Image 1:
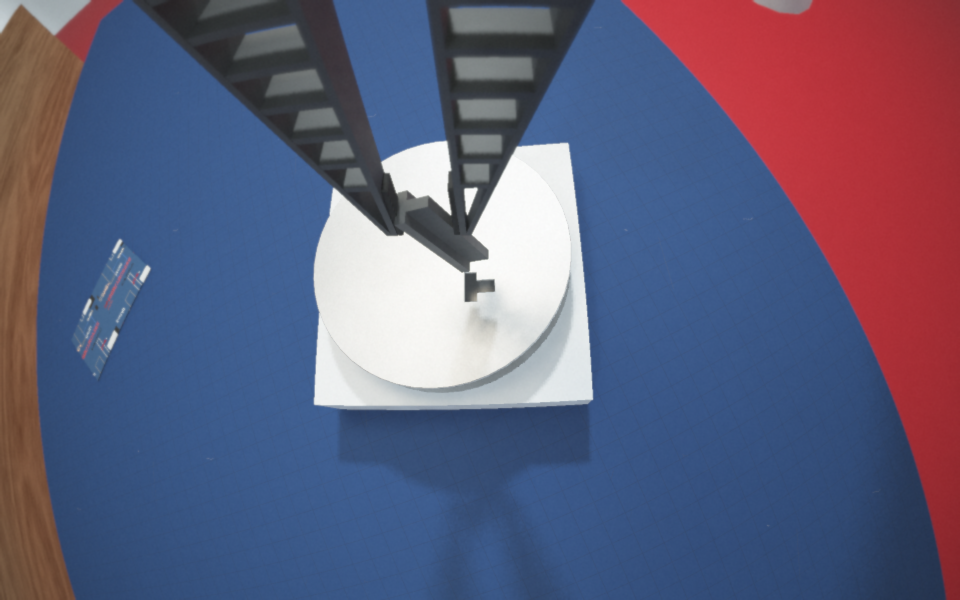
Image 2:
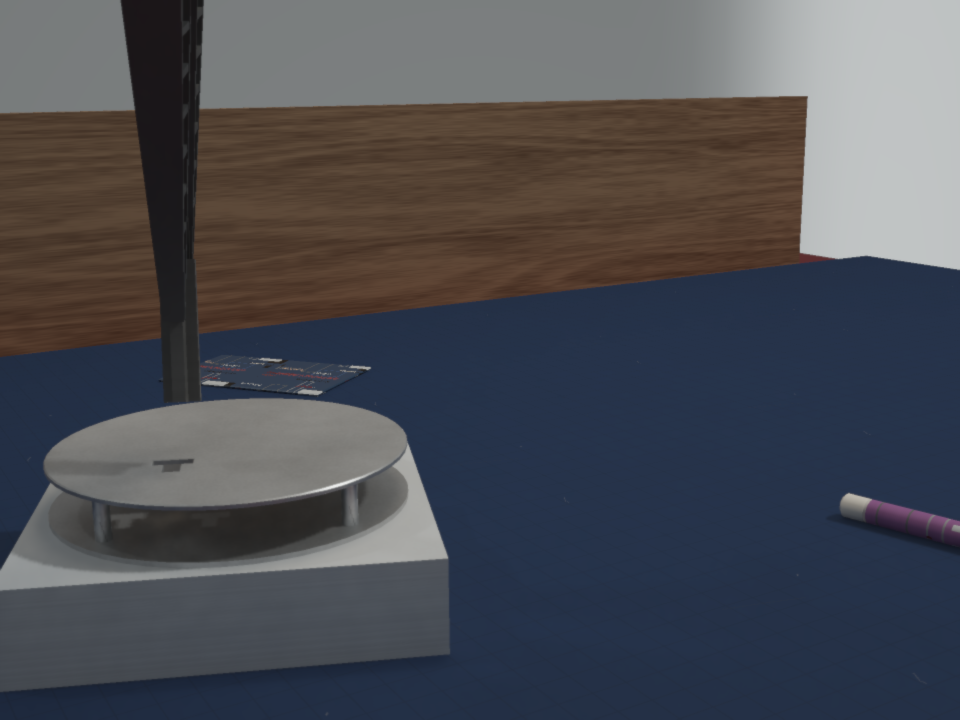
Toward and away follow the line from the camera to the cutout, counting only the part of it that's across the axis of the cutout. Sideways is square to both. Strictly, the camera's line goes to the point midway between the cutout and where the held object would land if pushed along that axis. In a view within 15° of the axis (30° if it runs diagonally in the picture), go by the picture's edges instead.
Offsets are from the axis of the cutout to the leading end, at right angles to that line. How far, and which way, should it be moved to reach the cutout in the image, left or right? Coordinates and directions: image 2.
4.1 mm left
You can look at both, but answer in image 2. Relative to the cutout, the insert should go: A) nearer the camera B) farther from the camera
B
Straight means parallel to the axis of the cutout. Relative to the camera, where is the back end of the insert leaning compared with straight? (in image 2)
Away from the camera
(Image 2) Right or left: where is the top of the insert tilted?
right
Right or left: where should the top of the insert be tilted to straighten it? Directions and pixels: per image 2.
left
